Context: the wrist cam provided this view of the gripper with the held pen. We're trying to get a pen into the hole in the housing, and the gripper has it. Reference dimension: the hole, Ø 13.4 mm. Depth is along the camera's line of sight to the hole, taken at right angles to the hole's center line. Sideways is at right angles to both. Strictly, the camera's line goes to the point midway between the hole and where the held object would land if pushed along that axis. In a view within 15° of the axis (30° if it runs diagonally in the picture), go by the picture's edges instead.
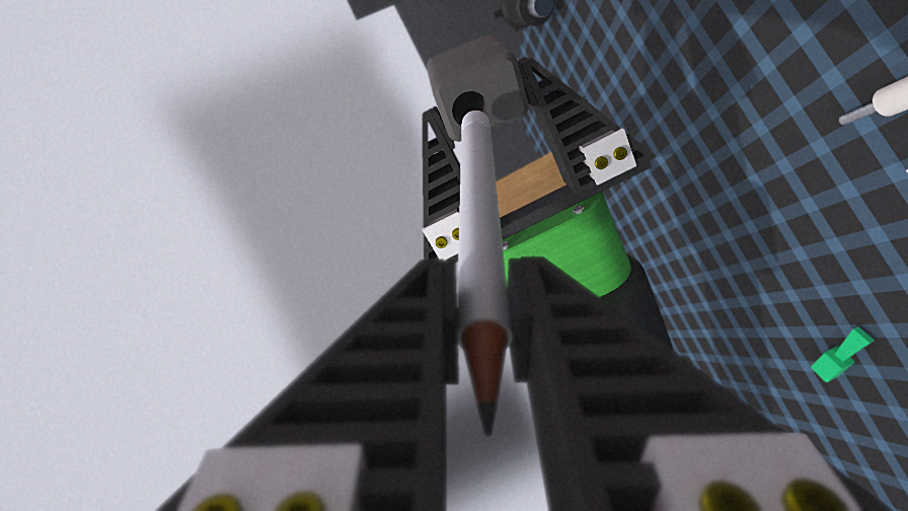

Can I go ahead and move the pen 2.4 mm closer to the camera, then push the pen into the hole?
No. Tilt the pen's back end 8.1 degrees right, pivoting on its leading end. Then make that move, and slide it straight in.
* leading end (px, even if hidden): (475, 123)
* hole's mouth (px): (470, 110)
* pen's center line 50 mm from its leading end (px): (478, 192)
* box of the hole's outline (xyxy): [452, 91, 488, 128]
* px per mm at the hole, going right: 2.8
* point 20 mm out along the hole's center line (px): (478, 127)
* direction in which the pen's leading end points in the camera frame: [0.02, -0.61, 0.80]
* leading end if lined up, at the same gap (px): (473, 116)
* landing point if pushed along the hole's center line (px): (472, 116)
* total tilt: 8.1 degrees
